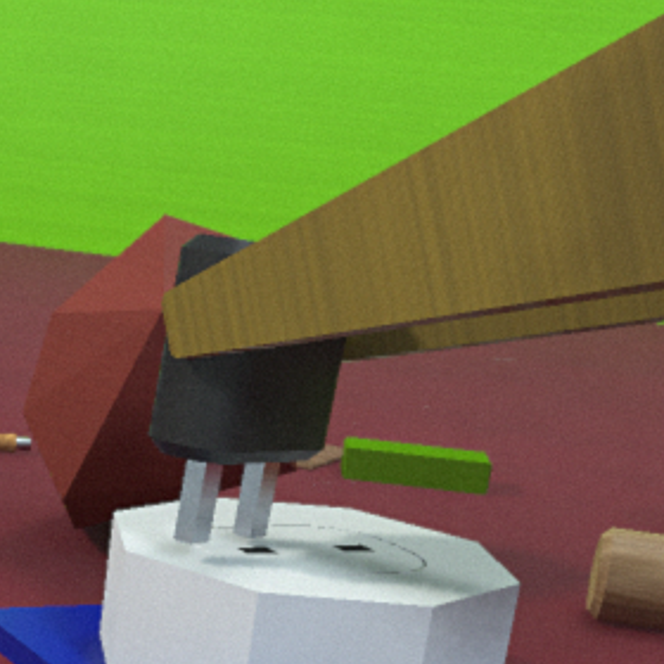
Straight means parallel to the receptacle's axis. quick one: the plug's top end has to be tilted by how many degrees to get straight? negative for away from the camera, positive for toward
+4°
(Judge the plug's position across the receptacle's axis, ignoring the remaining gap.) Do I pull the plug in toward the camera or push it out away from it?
Push it out away from the camera, 10.3 mm.
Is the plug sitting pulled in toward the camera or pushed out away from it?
Pulled in toward the camera, 10.3 mm.
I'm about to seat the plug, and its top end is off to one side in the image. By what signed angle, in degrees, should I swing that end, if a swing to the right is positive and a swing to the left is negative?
-3°
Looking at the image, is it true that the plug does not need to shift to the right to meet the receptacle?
No
